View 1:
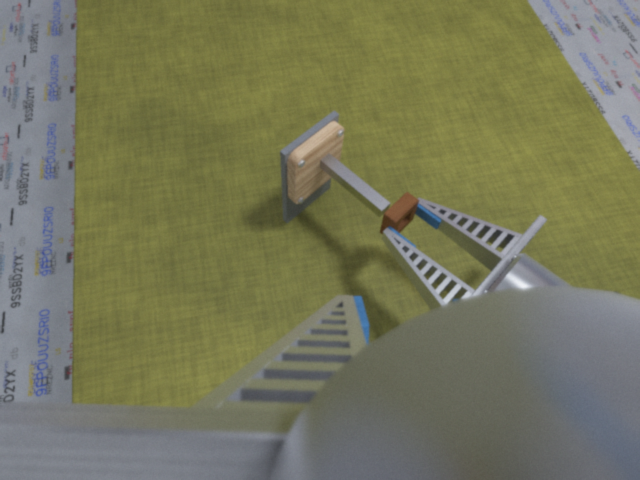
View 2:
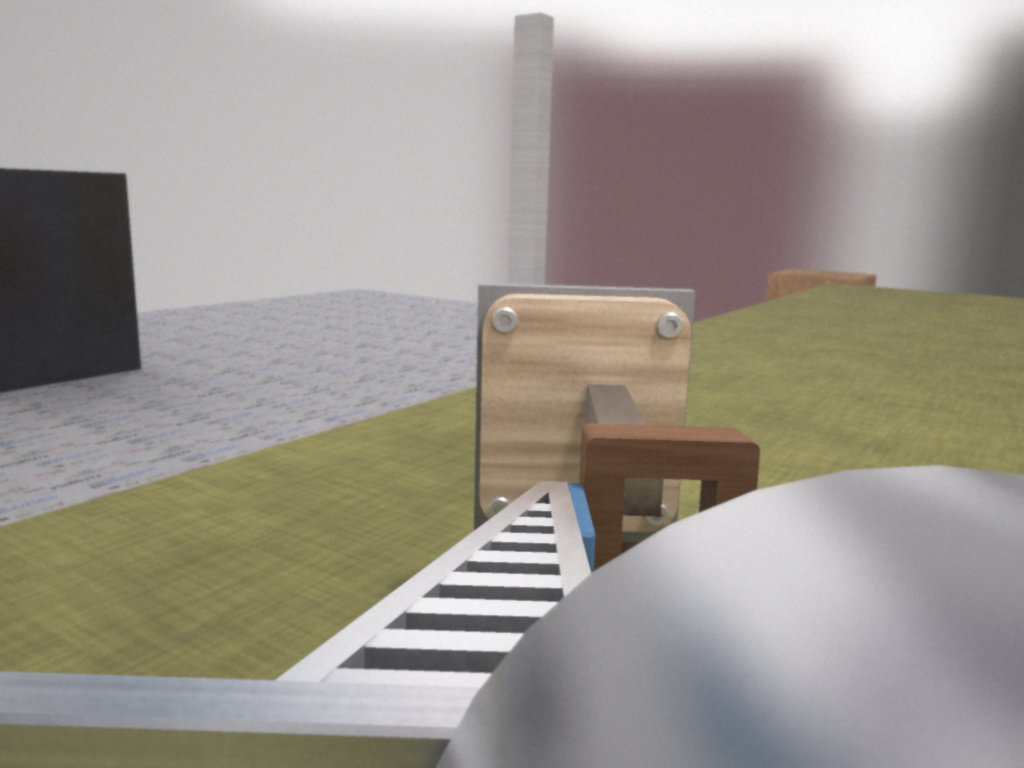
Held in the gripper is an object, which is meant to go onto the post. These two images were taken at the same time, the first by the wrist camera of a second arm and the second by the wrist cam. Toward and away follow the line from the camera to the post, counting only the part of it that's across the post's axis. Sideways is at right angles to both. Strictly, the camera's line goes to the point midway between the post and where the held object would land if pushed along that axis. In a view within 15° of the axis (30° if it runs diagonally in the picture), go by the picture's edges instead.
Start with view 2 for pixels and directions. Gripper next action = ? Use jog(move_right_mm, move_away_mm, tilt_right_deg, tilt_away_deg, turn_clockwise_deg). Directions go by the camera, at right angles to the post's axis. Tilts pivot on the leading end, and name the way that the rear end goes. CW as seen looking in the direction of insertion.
jog(-2.8, -1.2, -2, 3, 0)
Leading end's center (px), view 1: (393,212)
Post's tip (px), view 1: (385,210)
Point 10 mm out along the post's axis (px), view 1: (395,218)
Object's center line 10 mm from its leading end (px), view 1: (403,220)
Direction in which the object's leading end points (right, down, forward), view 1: [-0.72, -0.60, 0.34]
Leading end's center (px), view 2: (657,502)
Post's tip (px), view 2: (635,490)
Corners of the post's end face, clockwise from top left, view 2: (609,463), (664,465), (660,516), (606,514)
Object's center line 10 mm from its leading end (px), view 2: (667,521)
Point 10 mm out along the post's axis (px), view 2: (642,512)
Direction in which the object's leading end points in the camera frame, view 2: [0.01, -0.16, 0.99]
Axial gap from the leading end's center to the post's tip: 5 mm
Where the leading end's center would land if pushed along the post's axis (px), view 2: (652,491)
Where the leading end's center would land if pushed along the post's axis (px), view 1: (387,207)
